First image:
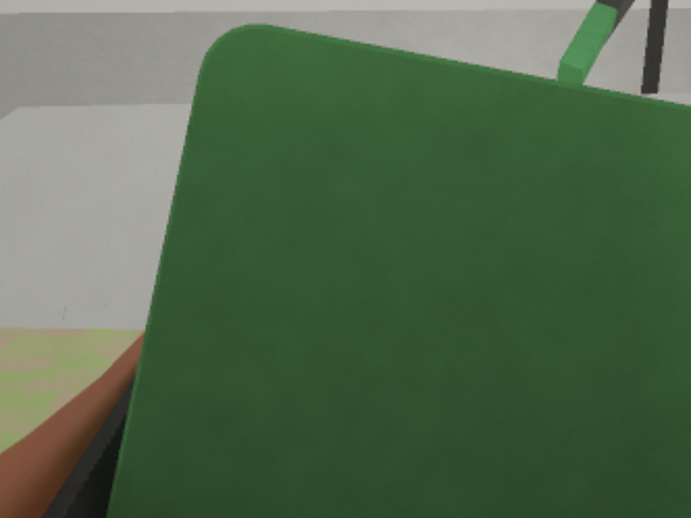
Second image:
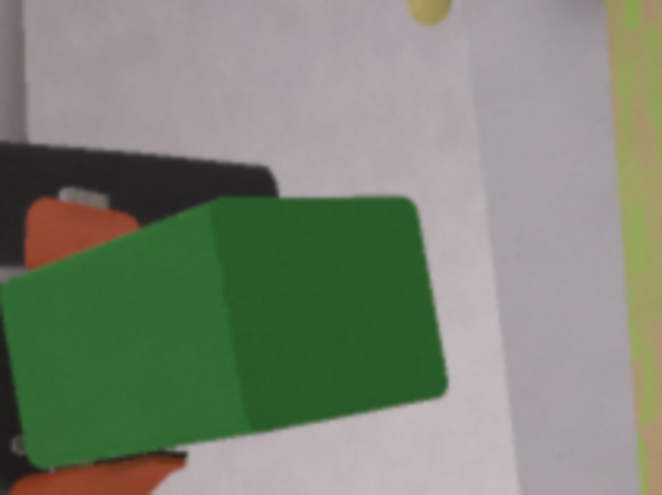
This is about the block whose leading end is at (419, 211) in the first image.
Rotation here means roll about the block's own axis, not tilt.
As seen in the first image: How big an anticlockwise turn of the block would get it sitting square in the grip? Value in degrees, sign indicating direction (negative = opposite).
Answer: 15

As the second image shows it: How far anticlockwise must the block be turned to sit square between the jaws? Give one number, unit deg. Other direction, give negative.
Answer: -15

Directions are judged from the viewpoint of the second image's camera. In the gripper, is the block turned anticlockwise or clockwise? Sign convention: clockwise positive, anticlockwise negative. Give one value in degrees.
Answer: -15
